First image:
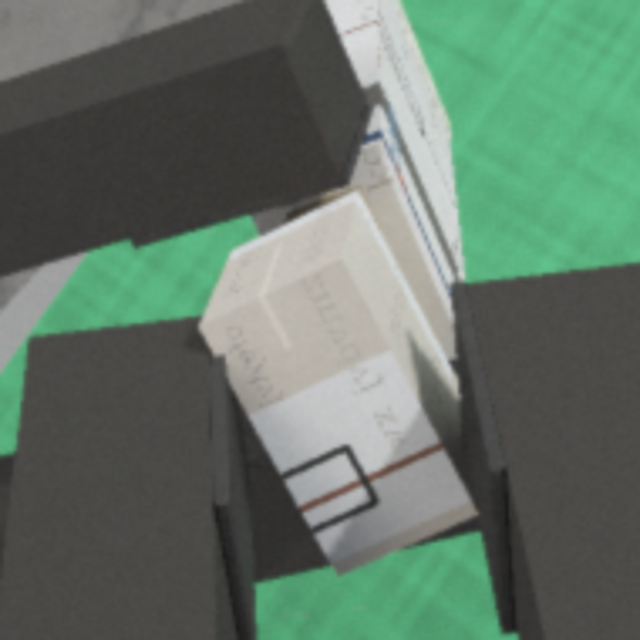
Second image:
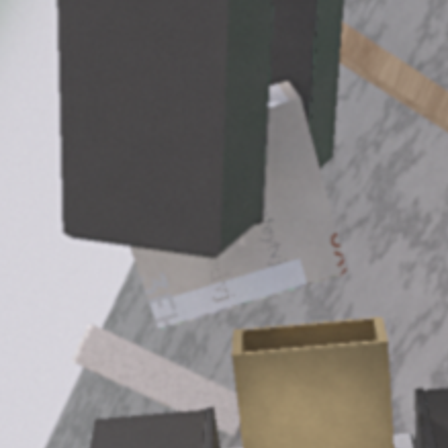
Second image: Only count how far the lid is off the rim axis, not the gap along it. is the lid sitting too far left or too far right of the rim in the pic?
too far left
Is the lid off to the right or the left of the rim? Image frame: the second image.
It's off to the left.
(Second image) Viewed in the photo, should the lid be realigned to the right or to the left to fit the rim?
Right
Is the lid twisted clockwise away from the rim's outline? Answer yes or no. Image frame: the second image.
No
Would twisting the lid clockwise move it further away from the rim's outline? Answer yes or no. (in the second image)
No
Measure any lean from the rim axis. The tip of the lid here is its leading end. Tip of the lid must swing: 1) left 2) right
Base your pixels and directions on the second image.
1
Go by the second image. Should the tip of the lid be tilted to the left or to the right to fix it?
The tip should be tilted to the left.
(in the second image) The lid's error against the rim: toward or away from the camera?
Away
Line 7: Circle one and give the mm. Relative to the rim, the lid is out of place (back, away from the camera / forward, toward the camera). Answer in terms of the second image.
Back, away from the camera, 2.2 mm
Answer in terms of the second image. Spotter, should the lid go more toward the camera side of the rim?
Yes
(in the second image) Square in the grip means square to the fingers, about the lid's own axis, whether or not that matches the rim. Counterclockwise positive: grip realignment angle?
-21°
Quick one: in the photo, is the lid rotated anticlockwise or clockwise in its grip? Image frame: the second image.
It's rotated anticlockwise in its grip.
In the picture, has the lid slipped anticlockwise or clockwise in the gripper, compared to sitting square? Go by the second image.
anticlockwise
